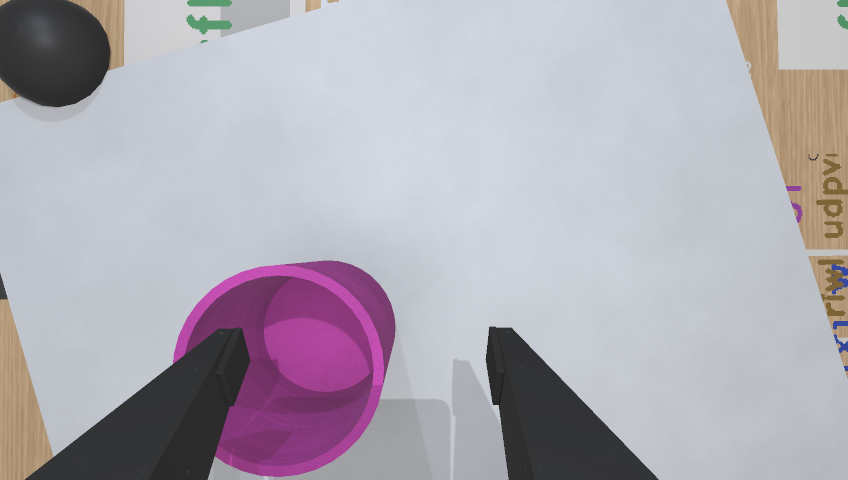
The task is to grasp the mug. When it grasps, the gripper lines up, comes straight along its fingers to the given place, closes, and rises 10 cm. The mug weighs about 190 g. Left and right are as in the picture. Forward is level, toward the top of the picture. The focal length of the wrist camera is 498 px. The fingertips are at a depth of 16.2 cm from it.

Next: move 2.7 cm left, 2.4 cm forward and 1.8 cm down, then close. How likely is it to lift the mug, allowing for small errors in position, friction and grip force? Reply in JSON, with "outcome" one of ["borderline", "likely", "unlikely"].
{"outcome": "likely"}

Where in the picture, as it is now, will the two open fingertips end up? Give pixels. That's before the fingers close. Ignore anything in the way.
(188, 266) and (405, 266)

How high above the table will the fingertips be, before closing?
7.6 cm
